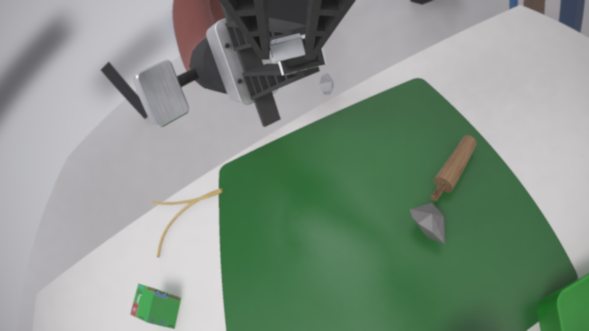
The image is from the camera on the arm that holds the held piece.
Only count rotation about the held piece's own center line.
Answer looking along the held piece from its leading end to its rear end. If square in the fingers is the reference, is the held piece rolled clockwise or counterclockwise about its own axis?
Clockwise
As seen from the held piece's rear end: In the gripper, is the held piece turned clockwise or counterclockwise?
Counterclockwise
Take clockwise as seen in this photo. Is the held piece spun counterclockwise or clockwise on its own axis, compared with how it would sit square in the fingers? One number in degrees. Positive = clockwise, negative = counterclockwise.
-14.4
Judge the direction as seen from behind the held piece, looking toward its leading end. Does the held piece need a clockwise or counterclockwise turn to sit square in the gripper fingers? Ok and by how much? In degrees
Clockwise, 14.4°
